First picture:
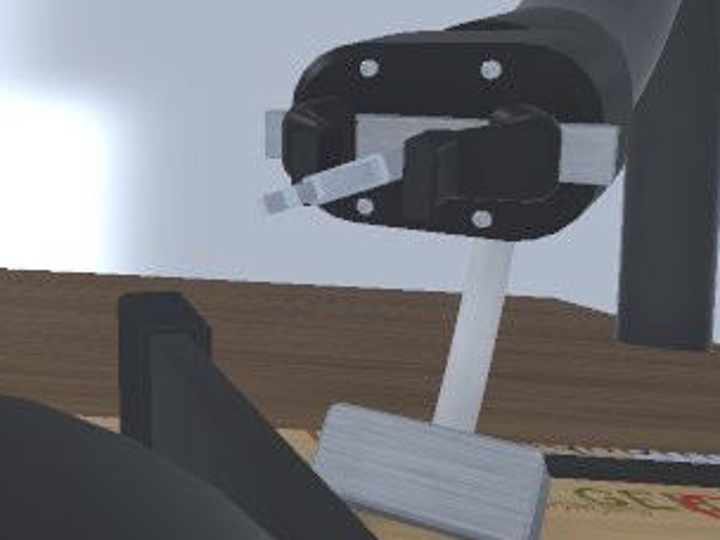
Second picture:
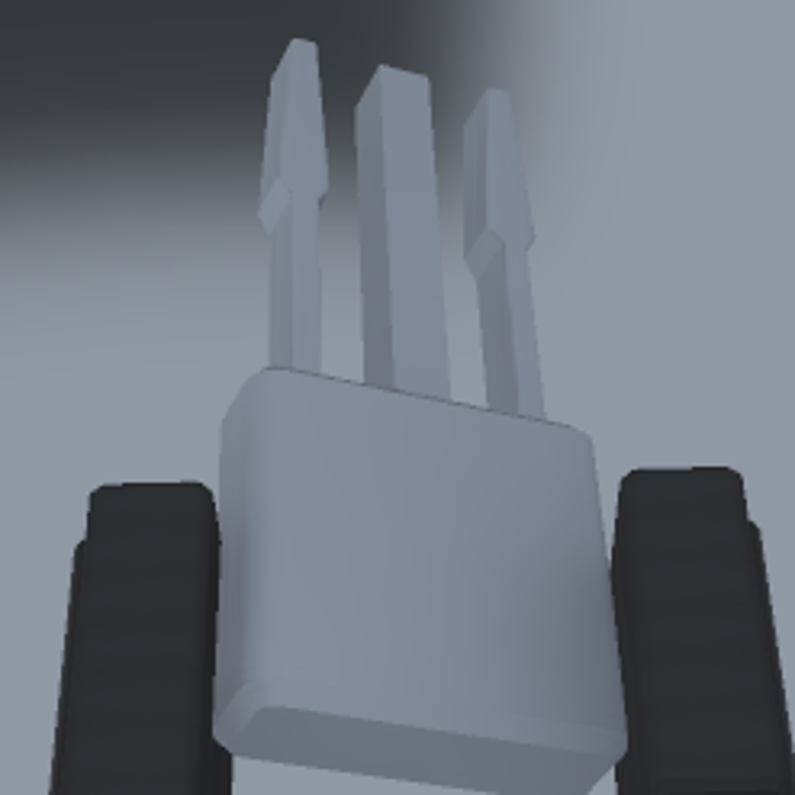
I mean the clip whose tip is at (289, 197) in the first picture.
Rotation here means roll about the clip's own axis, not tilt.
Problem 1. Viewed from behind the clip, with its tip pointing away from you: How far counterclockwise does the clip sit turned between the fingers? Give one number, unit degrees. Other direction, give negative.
-23
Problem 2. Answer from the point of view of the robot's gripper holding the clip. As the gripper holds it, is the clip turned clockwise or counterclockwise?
clockwise
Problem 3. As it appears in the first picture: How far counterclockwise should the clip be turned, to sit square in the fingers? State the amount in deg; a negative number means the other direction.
-23
